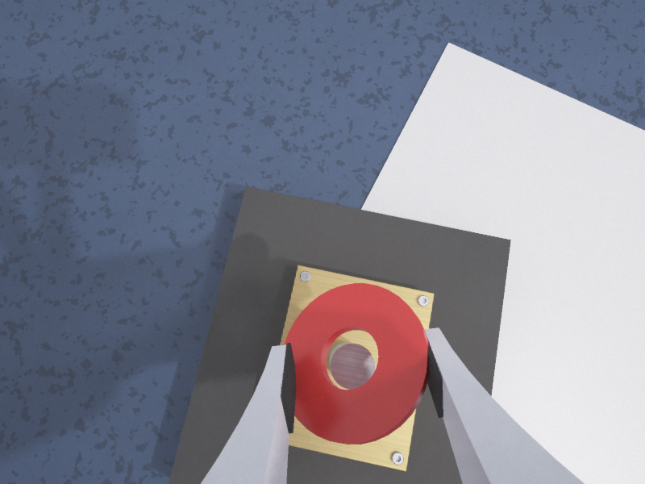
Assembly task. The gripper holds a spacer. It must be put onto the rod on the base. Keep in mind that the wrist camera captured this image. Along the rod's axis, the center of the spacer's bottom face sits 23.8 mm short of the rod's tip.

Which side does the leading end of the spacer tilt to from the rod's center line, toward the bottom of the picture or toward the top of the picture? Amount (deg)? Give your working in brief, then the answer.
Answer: Leading end at (353, 360)
10 mm back along its center line: (342, 353)
If it were straight, that would be at (355, 361)
The difference has a component of 7.9 px toward the top of the picture
At about 3.09 px/mm, that's 7.9 / 3.09 = 2.6 mm
Its rear end leans asin(2.6 / 10) = 15° that way, so its leading end points toward the bottom of the picture
Answer: 15 degrees down
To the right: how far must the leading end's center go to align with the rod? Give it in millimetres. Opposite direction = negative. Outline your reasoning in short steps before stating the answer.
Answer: Leading end at (353, 360), rod at (352, 366)
Gap along the axis ≈ 23.8 mm
Pushed straight on, it lands at (350, 357)
Its miss has a component of 2.6 px to the left
Scale that way ≈ 2.46 px/mm
Offset = 2.6 / 2.46 = 1.1 mm
Answer: +1.1
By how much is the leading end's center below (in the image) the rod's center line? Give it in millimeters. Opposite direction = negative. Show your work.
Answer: Leading end at (353, 360), rod at (352, 366)
Gap along the axis ≈ 23.8 mm
Pushed straight on, it lands at (350, 357)
Its miss has a component of 9.1 px toward the top of the picture
Scale that way ≈ 2.55 px/mm
Offset = 9.1 / 2.55 = 3.6 mm
Answer: -3.6
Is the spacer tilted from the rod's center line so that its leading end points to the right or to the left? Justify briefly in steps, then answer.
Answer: Leading end at (353, 360)
10 mm back along its center line: (342, 353)
If it were straight, that would be at (355, 361)
The difference has a component of 13.0 px to the left
At about 3.0 px/mm, that's 13.0 / 3.0 = 4.3 mm
Its rear end leans asin(4.3 / 10) = 25° that way, so its leading end points to the right
Answer: Right
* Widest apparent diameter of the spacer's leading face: 159 px
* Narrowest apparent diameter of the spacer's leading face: 142 px
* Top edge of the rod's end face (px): (352, 343)
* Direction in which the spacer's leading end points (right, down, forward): [0.43, 0.43, 0.79]
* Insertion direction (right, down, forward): [0.00, 0.21, 0.98]
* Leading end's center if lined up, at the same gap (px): (356, 370)
